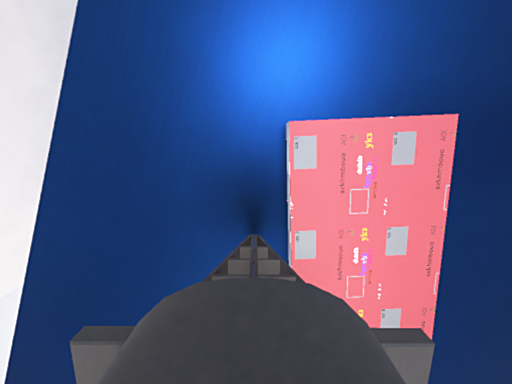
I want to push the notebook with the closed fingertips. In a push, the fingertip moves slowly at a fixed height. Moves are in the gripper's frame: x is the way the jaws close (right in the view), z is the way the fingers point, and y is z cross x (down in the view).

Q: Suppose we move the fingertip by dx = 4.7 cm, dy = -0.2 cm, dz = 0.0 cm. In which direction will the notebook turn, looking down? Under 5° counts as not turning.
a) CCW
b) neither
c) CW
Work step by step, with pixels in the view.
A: The push goes from [254, 239] to [328, 237].
In the view, it goes mostly right.
The center of mass is at [362, 237].
The push's line passes through the center of mass.
Pushing right, through the center of mass, slides it with almost no turn.
Answer: b
